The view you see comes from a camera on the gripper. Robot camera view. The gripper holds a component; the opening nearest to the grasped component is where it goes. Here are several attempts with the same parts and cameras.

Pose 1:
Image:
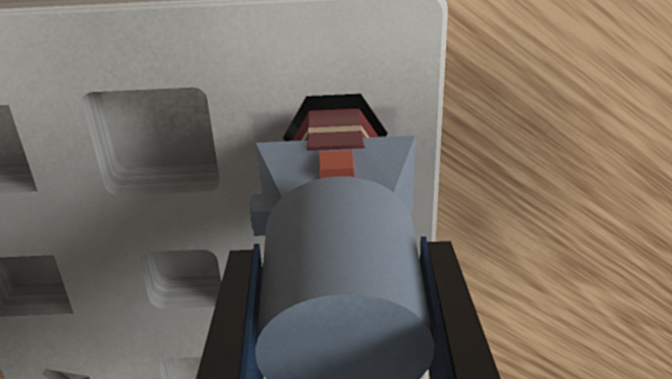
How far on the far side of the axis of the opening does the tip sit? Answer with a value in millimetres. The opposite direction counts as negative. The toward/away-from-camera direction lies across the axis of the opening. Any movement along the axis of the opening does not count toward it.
0
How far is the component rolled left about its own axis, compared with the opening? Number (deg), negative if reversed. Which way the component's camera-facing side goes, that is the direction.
0
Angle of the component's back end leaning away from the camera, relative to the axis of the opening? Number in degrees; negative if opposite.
0

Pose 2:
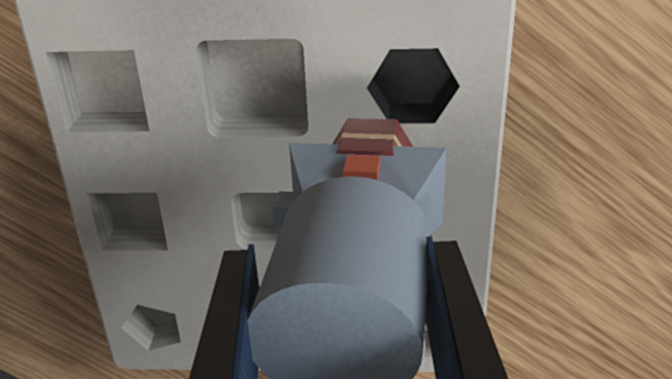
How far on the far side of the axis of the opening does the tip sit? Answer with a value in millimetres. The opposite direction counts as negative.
2
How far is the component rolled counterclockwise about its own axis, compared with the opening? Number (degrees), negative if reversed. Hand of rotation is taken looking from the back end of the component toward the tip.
0

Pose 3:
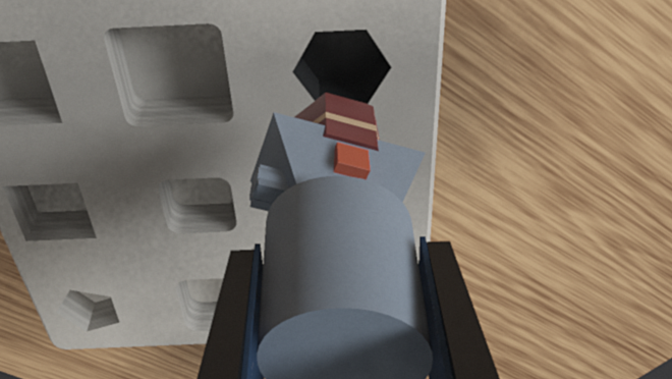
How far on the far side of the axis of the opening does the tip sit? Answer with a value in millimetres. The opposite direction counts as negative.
2
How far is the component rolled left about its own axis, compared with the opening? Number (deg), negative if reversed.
-21
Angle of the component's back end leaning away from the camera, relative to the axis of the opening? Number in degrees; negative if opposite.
0

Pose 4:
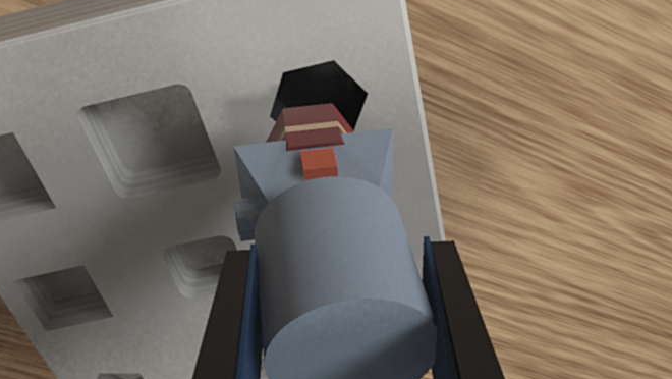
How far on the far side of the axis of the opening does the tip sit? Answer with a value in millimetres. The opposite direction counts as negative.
0
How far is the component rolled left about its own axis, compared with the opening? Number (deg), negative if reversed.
-10
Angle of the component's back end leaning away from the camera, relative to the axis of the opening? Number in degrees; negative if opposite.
1
